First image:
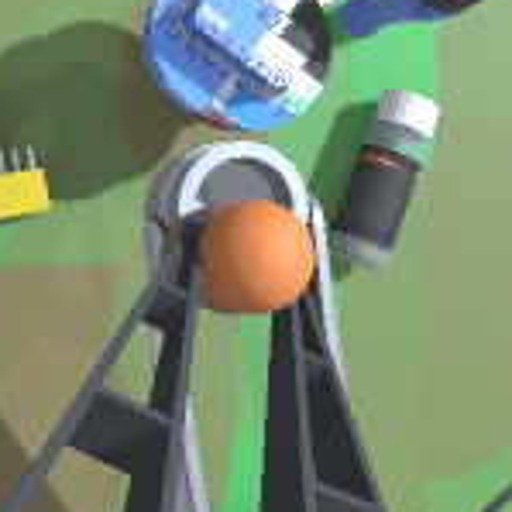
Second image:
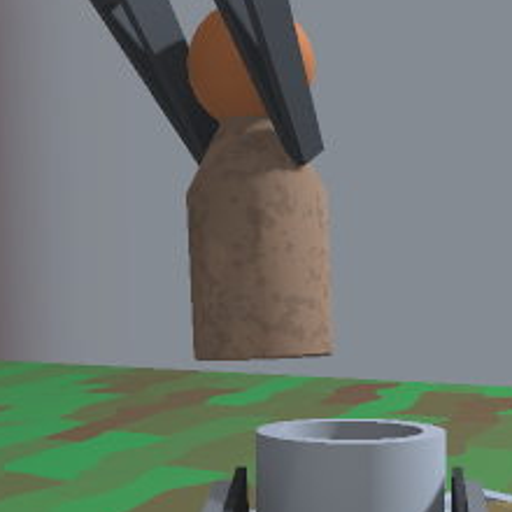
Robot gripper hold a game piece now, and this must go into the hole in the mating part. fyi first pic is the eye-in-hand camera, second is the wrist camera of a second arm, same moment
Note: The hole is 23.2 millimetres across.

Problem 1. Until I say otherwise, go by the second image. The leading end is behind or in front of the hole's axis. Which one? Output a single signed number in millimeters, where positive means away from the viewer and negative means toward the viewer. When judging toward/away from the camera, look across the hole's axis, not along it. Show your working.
The second image: leading end at [264, 358], hole at [351, 429]
The first image: leading end at [209, 257], hole at [245, 207]
Let g be the gap along the axis, d the offset away from the second image's camera, and s the offset to the right in the second image
s ≈ -13.6 mm
In the second image it looks 10.8 mm out along the axis: 0.99 g + 0.13 d + 0.01 s = 10.8
In the first image it looks 9.8 mm across the axis (down is positive): -0.99 d - 0.16 s = 9.8
Solving: g = 12.1 mm, d = -7.7 mm
=> -7.7

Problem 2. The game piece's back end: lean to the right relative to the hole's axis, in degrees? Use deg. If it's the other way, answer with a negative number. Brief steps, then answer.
Leading end at [264, 358]
30 mm back along its center line: [255, 158]
If it were straight, that would be at [264, 157]
The difference has a component of 9.6 px to the left
At about 6.72 px/mm, that's 9.6 / 6.72 = 1.4 mm
Its back end leans asin(1.4 / 30) = 3° that way, so its leading end points to the right
=> -3

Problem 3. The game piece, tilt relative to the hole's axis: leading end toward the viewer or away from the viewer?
Toward
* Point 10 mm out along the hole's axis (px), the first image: [257, 206]
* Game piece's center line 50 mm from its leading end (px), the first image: [264, 257]
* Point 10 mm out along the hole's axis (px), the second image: [352, 367]
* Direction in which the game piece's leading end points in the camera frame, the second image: [0.04, 1.00, 0.06]
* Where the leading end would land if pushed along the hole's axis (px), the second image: [264, 436]
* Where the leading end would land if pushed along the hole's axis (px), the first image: [197, 256]

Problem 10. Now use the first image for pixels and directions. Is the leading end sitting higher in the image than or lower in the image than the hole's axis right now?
Lower

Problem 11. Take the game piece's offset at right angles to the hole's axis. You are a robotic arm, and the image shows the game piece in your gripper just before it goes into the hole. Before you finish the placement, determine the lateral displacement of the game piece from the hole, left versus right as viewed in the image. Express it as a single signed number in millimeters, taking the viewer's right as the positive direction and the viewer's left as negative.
-11.1 mm

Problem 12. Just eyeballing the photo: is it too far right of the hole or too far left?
It's too far left.
